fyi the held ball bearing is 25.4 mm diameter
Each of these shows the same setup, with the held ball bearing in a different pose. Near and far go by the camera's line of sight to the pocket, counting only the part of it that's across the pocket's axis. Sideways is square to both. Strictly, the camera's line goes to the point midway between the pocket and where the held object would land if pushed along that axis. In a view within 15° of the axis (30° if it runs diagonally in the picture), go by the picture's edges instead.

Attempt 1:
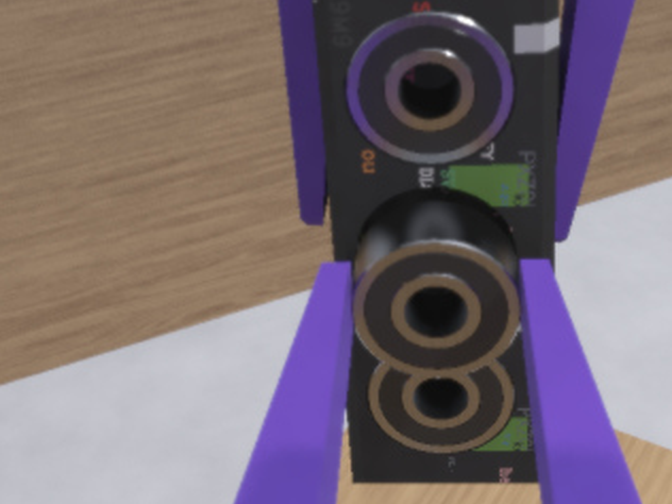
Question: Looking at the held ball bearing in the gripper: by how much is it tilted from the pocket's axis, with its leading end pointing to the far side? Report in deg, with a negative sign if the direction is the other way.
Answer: 0
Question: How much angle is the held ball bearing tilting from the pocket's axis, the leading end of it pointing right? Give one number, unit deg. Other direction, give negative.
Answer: 0
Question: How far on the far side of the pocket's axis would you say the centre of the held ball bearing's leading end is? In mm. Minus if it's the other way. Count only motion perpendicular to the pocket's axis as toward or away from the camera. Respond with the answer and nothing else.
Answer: 0
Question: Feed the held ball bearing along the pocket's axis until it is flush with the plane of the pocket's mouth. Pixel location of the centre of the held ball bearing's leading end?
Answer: [435, 255]
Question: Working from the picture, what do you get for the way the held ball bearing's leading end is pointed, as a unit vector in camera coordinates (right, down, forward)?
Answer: [0.05, -0.42, 0.91]

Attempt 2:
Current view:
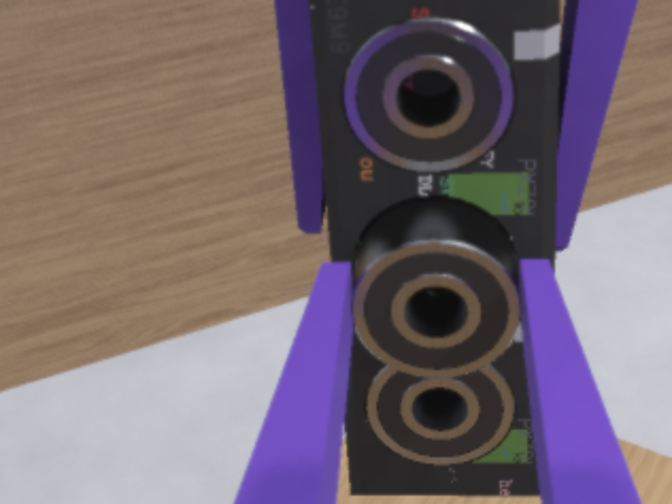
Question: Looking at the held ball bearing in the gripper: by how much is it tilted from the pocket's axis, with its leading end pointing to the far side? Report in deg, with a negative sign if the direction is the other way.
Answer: 0
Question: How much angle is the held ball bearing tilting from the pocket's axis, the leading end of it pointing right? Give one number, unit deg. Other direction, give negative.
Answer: 0
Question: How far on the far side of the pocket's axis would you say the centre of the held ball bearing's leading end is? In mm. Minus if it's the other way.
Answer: 0
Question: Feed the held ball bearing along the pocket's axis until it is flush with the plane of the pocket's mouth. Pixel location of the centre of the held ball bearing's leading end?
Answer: [435, 264]
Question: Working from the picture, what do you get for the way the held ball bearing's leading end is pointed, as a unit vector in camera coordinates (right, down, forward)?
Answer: [0.05, -0.42, 0.91]

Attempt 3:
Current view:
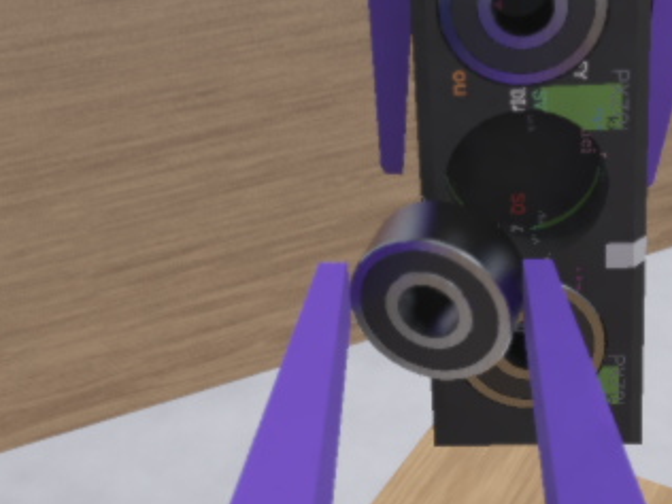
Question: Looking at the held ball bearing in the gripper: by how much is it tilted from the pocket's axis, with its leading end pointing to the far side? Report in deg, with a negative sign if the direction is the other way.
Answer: -4
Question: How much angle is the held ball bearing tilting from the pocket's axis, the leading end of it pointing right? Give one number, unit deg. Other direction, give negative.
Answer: 17
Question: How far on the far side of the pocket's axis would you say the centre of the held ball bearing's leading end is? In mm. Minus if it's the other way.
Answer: 11
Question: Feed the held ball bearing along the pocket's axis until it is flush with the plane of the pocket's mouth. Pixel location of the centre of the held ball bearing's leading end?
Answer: [447, 252]
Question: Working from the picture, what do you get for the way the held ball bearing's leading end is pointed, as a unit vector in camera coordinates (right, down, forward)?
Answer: [0.34, -0.40, 0.85]

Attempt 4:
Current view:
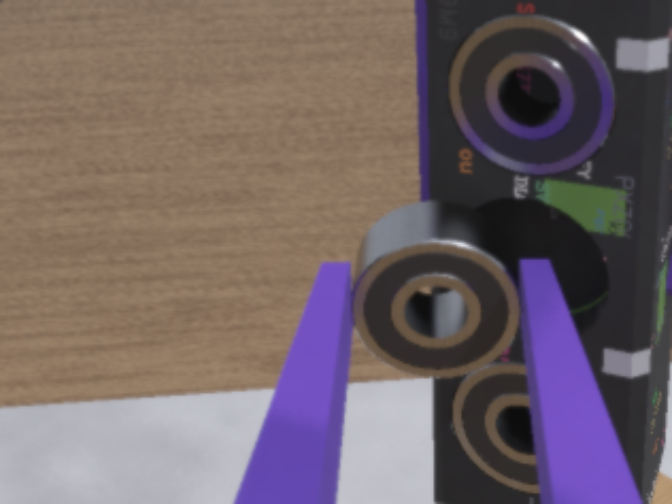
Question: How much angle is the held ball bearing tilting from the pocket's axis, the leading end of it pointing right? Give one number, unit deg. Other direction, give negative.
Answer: -20
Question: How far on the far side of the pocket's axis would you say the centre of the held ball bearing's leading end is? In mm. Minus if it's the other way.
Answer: 6
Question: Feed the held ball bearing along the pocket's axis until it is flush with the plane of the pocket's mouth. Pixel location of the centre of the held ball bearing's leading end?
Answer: [445, 255]
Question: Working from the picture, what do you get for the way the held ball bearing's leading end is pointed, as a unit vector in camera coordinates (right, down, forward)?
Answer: [0.05, -0.42, 0.91]

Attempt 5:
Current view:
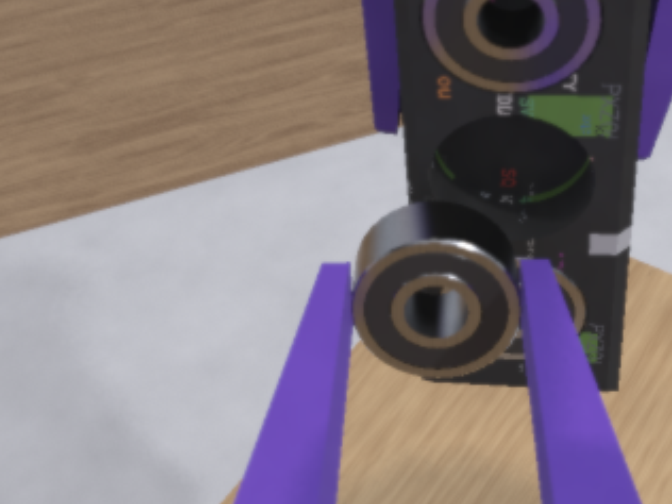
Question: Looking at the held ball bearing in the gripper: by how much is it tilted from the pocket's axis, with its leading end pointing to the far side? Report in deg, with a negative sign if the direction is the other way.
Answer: 10
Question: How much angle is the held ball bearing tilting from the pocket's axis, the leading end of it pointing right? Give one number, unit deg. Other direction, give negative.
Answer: -4
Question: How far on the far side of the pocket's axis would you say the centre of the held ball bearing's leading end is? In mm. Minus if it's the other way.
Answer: 12
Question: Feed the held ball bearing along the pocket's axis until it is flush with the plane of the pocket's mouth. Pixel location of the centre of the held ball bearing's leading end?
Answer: [439, 231]
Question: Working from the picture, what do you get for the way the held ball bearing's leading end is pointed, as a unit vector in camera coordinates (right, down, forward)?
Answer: [0.05, -0.42, 0.91]

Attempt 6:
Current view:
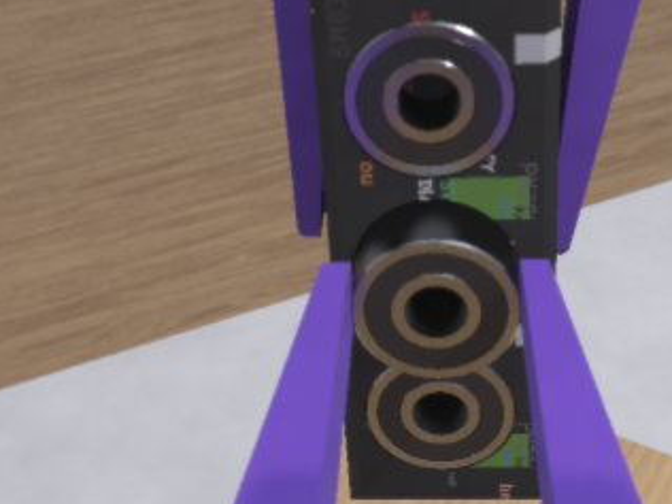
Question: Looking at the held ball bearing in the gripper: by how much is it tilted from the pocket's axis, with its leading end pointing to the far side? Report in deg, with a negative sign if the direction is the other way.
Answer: 0
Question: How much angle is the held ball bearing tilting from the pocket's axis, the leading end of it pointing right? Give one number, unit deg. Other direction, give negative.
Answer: 0
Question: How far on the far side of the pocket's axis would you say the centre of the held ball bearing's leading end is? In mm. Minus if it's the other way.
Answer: 0
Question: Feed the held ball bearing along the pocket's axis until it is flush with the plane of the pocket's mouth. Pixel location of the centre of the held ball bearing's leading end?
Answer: [435, 268]
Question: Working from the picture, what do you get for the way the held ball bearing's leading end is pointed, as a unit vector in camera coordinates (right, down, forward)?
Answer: [0.05, -0.42, 0.91]
